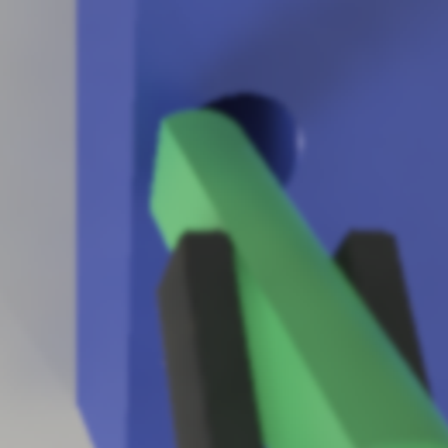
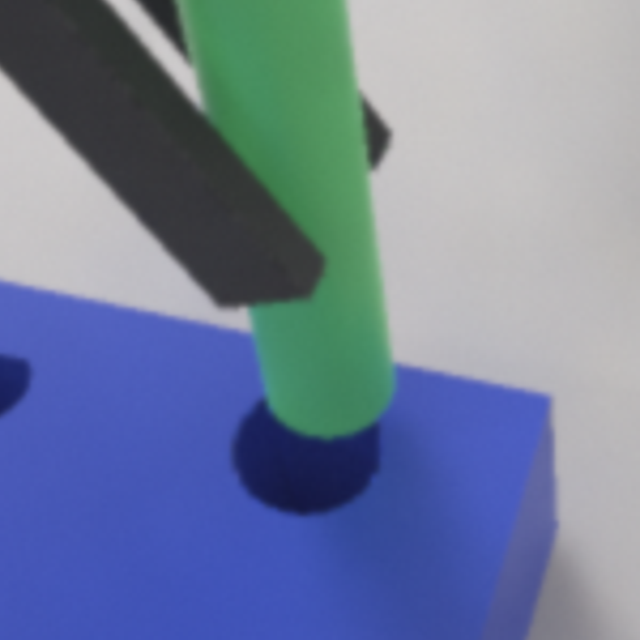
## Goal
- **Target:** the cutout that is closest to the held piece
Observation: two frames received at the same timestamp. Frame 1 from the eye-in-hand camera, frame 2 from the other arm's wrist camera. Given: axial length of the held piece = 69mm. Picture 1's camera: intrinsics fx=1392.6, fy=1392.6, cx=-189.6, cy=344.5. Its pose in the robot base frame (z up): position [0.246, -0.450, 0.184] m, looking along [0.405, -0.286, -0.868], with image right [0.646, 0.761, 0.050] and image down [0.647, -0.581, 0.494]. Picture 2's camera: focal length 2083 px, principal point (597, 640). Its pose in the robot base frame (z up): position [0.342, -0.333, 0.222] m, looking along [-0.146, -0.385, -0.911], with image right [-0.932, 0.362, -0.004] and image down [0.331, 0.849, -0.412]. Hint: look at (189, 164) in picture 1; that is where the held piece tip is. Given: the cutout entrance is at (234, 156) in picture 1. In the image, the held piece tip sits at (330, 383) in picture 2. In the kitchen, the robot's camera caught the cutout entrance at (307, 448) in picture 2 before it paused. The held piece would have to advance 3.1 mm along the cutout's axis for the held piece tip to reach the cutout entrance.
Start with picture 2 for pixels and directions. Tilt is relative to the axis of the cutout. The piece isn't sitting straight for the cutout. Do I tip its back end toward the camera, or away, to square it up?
Toward
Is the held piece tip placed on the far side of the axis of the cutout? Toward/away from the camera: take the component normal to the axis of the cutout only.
Yes
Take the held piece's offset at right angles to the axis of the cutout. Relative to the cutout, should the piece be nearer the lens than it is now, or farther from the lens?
Nearer
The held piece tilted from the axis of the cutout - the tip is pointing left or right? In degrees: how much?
Left, 2°
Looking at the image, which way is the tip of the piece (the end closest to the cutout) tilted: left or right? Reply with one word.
left
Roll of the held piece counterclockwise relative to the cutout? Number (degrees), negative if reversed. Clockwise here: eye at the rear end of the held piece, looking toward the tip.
-5
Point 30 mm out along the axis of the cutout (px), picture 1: (328, 268)
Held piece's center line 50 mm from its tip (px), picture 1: (319, 387)
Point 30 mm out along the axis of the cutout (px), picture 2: (264, 287)
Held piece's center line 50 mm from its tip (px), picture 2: (270, 41)
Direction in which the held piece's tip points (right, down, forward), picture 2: [-0.01, 0.47, 0.89]
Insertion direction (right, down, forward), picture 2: [0.00, 0.41, 0.91]
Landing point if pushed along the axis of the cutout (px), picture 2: (334, 399)
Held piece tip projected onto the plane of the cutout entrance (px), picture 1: (181, 154)
